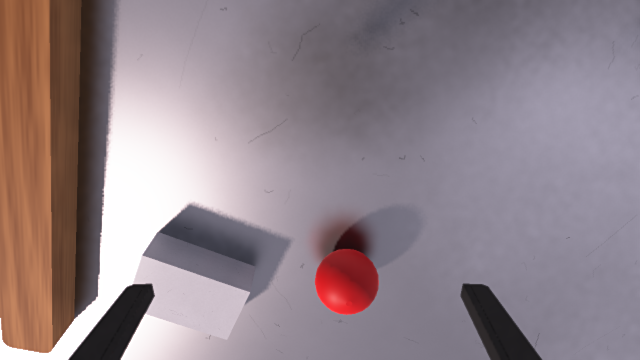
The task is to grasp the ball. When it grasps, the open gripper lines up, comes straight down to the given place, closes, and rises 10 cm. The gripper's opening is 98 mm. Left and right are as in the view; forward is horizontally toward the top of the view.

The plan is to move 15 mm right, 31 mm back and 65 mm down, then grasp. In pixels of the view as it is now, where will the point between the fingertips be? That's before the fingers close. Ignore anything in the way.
[341, 249]

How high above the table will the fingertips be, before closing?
10 mm

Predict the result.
A finger catches its edge, and pushes it aside.
